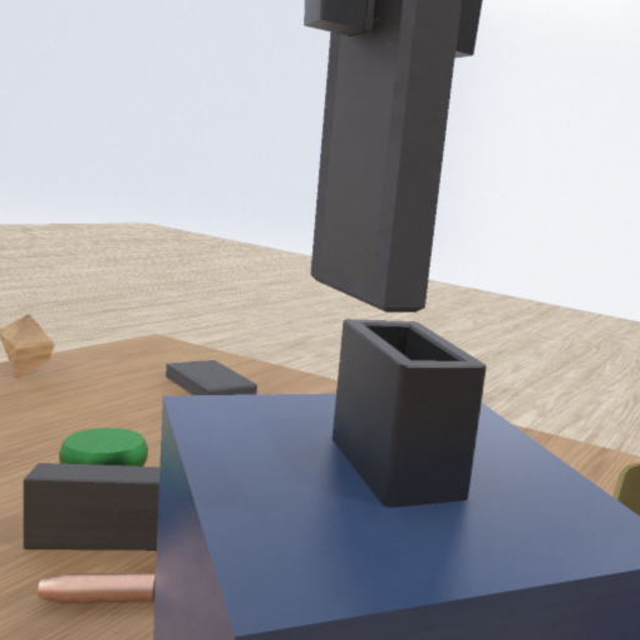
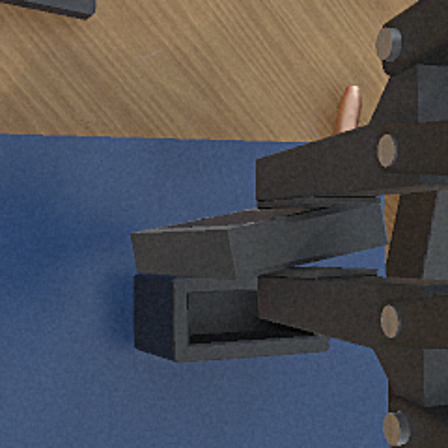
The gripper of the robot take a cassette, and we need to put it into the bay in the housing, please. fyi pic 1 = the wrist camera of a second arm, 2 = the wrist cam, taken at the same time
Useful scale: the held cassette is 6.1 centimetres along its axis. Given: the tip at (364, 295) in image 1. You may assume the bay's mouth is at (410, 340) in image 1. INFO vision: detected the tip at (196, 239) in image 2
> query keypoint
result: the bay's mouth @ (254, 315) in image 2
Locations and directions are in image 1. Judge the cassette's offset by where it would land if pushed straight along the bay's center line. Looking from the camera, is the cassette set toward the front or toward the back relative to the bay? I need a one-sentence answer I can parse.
It is set toward the front.
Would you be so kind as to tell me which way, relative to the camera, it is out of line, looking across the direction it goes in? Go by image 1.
Toward the camera
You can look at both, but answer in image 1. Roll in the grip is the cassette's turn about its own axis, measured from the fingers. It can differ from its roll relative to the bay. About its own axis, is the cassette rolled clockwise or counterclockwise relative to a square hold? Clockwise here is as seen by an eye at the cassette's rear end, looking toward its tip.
Counterclockwise
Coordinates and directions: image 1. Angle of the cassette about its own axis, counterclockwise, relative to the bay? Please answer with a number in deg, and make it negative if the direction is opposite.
10
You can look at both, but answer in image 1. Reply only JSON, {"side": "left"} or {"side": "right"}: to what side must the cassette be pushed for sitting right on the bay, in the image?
{"side": "right"}
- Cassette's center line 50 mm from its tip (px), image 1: (389, 40)
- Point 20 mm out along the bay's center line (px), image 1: (419, 260)
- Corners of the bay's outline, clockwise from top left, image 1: (363, 322), (408, 324), (463, 360), (412, 360)
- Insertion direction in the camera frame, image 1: [-0.15, 0.96, 0.23]
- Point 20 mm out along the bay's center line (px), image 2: (287, 321)
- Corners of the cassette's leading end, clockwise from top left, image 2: (134, 237), (250, 213), (255, 241), (139, 266)
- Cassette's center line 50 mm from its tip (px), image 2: (287, 237)
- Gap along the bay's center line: 14.7 mm
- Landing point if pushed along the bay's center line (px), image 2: (175, 239)
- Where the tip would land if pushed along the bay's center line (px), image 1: (357, 363)
